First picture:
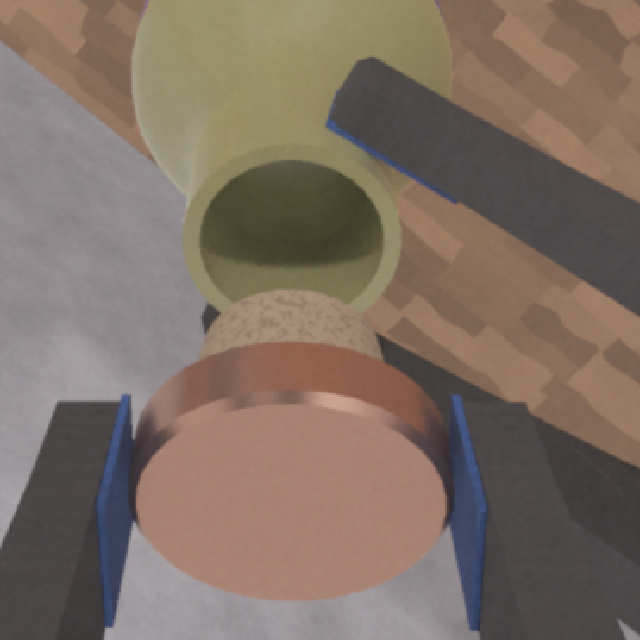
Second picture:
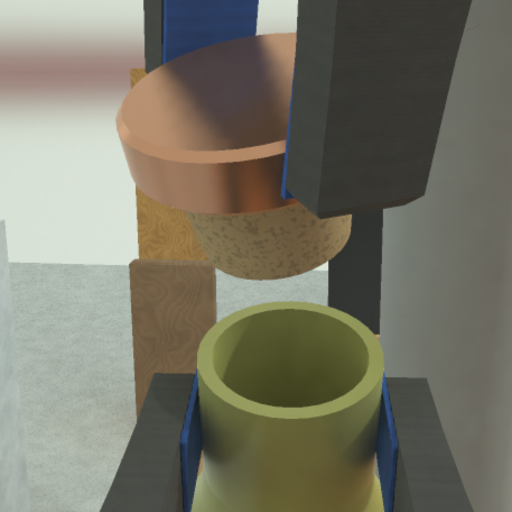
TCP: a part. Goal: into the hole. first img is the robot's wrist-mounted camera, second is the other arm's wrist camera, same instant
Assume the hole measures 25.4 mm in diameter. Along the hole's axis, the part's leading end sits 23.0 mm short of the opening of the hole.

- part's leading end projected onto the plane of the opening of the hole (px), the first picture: [290, 259]
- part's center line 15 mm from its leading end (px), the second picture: [259, 142]
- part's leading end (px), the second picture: [277, 233]
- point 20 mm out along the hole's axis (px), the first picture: [291, 323]
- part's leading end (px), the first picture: [290, 354]
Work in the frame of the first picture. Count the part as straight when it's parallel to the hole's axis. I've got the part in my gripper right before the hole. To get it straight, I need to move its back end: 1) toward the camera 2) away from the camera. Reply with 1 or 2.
1
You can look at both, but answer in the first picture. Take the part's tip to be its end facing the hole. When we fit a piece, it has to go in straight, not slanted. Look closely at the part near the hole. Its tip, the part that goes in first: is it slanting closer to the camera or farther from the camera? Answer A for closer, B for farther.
A
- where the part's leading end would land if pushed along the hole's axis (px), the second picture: [276, 358]
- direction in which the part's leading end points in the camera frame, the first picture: [0.03, -0.62, 0.78]
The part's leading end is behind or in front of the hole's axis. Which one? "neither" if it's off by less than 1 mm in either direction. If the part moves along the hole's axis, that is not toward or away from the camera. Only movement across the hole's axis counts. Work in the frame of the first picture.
behind
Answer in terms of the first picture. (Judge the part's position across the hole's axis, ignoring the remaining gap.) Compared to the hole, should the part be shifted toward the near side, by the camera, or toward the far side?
Toward the near side, 3 mm.
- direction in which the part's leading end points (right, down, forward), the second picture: [0.15, 0.79, 0.60]
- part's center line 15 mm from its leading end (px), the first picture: [290, 449]
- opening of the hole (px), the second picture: [290, 354]
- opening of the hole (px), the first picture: [291, 243]
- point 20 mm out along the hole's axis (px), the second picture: [292, 247]
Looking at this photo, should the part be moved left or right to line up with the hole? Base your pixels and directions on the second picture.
It should be moved right.
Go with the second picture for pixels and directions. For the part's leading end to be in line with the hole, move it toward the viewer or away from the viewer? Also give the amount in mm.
1 mm away
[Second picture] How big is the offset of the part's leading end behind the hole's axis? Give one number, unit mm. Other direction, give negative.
-1
